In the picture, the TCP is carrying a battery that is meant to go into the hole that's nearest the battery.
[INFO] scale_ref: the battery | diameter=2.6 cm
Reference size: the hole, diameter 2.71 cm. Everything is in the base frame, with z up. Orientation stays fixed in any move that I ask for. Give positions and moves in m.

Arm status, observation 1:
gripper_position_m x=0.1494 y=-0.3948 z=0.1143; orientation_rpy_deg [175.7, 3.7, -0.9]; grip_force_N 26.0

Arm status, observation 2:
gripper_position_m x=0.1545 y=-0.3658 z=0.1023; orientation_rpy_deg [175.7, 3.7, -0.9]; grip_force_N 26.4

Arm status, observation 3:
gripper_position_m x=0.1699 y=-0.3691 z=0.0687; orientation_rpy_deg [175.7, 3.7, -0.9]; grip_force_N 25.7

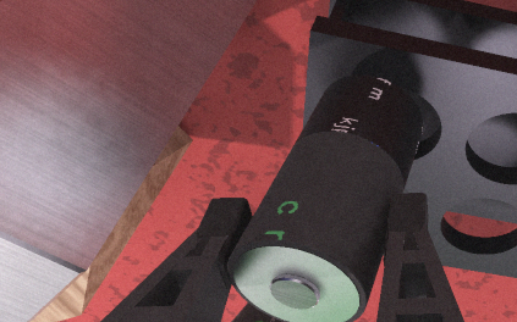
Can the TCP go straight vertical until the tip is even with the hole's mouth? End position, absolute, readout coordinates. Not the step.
x=0.1699 y=-0.3691 z=0.0620

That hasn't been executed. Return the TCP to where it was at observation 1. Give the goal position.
x=0.1494 y=-0.3948 z=0.1143

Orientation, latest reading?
[175.7, 3.7, -0.9]

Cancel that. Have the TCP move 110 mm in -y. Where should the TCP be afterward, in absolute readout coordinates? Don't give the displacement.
x=0.1699 y=-0.4791 z=0.0687
